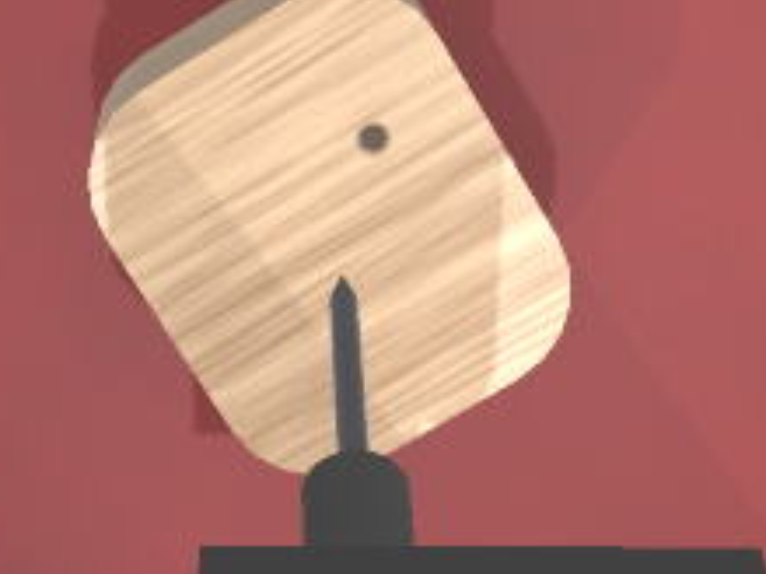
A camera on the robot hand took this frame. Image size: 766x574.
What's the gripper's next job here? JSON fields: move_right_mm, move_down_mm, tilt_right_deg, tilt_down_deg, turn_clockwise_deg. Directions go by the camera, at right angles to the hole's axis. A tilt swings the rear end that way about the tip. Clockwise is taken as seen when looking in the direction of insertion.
{"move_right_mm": 6.3, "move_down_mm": -2.4, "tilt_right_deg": 1, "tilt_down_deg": -17, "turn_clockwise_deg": 0}

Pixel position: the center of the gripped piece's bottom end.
(342, 277)

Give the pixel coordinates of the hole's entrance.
(373, 138)

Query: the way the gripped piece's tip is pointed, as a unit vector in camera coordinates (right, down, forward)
[0.01, -0.57, 0.82]

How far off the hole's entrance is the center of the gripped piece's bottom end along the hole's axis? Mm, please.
Hard to tell from nearly end-on: about 38 to 63 mm. A look from the side would help.

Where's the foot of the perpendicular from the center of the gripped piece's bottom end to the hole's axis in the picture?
(413, 251)

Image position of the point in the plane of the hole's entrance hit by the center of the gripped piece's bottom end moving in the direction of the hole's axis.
(315, 160)

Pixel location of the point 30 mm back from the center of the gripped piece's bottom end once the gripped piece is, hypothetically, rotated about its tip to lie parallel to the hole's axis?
(367, 388)

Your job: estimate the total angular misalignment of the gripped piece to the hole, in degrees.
17°
